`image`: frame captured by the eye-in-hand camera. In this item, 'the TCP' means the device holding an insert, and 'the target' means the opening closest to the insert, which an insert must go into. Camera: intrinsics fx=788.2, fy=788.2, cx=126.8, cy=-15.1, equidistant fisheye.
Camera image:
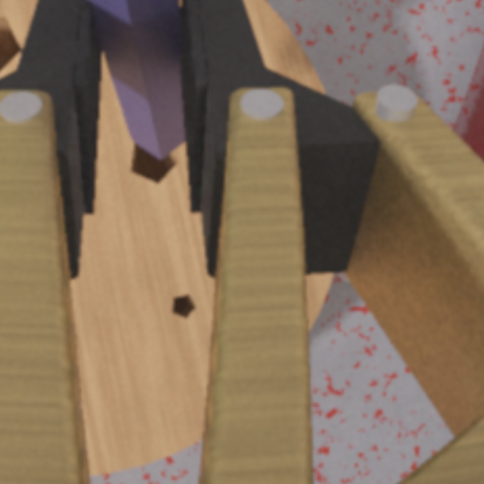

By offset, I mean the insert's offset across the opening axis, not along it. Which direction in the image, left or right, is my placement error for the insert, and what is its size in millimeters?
Right, 1.3 mm

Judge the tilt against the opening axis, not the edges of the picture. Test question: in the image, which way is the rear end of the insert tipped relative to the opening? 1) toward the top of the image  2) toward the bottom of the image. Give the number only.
1

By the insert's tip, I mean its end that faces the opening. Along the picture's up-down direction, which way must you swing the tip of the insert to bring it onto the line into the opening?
Upward

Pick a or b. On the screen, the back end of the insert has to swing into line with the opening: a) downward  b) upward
a

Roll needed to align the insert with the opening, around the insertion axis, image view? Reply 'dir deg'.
ccw 11

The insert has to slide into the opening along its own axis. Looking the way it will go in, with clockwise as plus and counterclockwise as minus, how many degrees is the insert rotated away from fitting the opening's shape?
+11°

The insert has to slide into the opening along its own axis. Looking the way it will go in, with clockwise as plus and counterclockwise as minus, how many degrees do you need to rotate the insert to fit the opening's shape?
-11°

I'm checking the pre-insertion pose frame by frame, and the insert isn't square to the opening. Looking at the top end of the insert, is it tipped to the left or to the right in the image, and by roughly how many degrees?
To the left, about 4°

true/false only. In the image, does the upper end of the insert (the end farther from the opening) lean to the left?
true
